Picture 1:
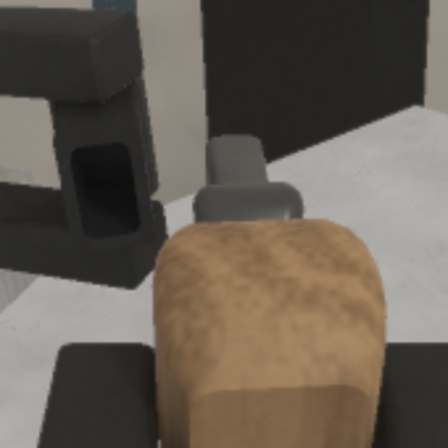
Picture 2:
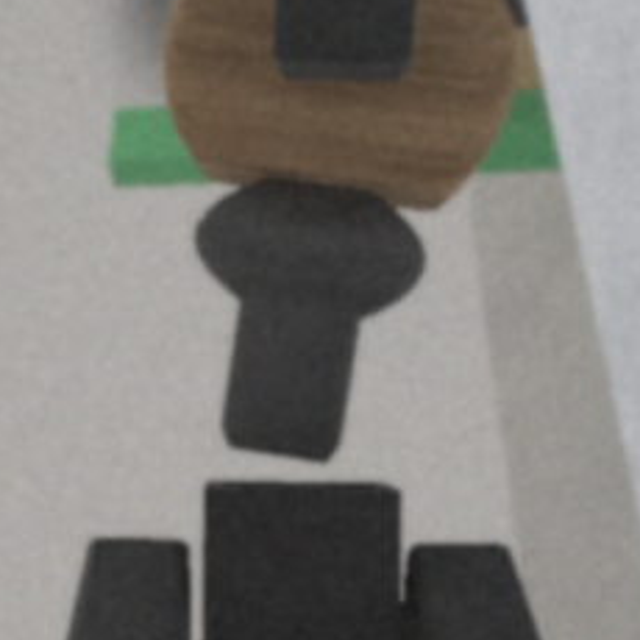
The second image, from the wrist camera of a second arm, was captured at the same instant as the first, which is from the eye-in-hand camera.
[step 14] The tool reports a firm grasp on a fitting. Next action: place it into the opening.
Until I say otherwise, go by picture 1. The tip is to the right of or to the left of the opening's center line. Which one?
right
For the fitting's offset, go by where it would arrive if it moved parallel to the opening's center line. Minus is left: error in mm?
18.9 mm
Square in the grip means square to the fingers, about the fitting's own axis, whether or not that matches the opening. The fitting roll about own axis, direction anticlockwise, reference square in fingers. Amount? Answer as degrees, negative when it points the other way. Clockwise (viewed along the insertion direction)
0
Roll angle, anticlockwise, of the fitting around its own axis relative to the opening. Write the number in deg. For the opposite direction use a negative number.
-5
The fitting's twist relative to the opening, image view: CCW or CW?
CW
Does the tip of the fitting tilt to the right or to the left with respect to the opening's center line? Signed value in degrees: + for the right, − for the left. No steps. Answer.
3
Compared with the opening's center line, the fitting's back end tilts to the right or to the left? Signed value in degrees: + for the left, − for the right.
3
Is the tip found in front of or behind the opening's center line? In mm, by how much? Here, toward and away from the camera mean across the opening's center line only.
in front, 1.4 mm
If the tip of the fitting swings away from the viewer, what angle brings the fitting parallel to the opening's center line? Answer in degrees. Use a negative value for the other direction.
8
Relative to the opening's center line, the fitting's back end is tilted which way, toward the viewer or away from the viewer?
away
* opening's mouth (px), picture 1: (105, 191)
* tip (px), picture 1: (231, 170)
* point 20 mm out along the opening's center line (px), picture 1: (107, 258)
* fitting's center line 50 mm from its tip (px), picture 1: (267, 429)
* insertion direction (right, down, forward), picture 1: [-0.10, -0.46, 0.88]
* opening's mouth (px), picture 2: (299, 485)
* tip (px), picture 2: (278, 454)
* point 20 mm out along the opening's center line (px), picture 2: (301, 290)
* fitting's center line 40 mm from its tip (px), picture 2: (330, 123)
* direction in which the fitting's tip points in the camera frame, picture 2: [-0.15, 0.99, 0.04]
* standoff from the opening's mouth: 2.3 mm
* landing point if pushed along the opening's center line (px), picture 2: (278, 473)
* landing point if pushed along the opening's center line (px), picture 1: (229, 164)
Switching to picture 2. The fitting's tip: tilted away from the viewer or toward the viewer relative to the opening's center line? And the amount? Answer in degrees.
away, 3°
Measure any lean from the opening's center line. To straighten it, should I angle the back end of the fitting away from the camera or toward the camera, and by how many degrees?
Away from the camera, 3 degrees
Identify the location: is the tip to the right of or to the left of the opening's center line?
left
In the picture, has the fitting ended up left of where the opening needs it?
Yes
